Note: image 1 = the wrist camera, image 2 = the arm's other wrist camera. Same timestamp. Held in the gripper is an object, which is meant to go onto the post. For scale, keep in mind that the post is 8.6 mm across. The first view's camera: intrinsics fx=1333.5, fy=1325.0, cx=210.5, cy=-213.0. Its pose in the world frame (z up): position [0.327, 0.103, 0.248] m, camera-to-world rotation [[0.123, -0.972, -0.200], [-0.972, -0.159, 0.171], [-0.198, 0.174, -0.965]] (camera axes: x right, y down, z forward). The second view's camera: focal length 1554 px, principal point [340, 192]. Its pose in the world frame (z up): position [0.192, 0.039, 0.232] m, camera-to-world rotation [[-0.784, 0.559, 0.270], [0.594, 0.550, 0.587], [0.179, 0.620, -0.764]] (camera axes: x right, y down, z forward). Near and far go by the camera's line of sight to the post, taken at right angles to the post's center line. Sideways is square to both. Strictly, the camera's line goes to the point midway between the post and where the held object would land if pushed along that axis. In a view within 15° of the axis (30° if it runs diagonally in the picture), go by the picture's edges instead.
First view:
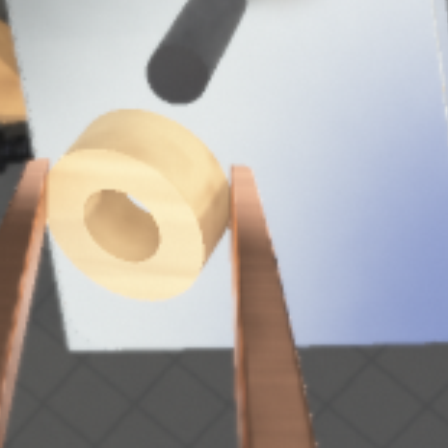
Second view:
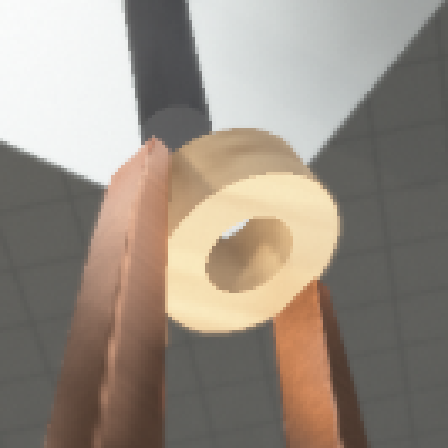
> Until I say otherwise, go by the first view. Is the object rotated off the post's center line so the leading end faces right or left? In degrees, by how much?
6 degrees right
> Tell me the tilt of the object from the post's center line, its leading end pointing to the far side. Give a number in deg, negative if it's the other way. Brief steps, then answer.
If it were straight, the object would be seen about 30° from end-on
It's seen about 46° from end-on
Its tail end leans 46 - 30 = 16° to the far side, so its leading end points to the near side
So: -16
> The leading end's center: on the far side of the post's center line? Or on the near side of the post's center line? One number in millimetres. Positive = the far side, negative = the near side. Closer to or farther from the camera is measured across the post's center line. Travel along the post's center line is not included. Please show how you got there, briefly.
The first view: leading end at [154, 181], post at [176, 75]
The second view: leading end at [216, 206], post at [177, 135]
Let g be the gap along the axis, d the offset away from the first view's camera, and s the offset to the right in the first view
s ≈ 4.0 mm
In the first view it looks 12.1 mm out along the axis: 0.43 g + 0.9 d - 0.02 s = 12.1
In the second view it looks 8.2 mm out along the axis: 0.6 g - 0.19 d - 0.78 s = 8.2
Solving: g = 20.1 mm, d = 3.9 mm
So: +3.9
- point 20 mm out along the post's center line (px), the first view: [139, 139]
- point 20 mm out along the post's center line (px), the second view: [195, 244]
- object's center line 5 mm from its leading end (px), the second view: [235, 234]
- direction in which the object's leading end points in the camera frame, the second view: [-0.46, -0.58, 0.68]
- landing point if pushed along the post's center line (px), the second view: [196, 99]
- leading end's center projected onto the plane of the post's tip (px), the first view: [189, 113]
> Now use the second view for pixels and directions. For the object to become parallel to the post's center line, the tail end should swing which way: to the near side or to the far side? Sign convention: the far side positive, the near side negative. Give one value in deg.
-3
